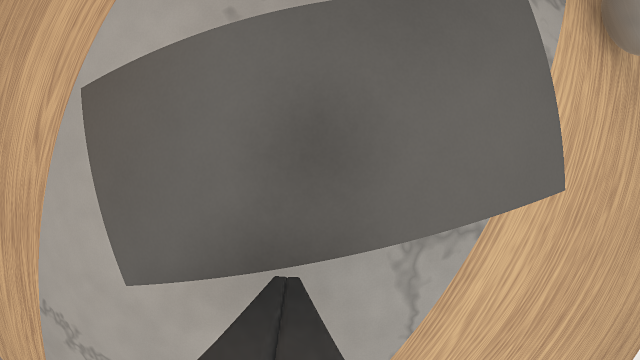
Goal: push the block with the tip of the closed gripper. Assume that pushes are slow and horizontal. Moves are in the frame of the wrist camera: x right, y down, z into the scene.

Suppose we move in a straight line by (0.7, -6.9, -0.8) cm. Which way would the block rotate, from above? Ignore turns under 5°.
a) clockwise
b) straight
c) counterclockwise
a
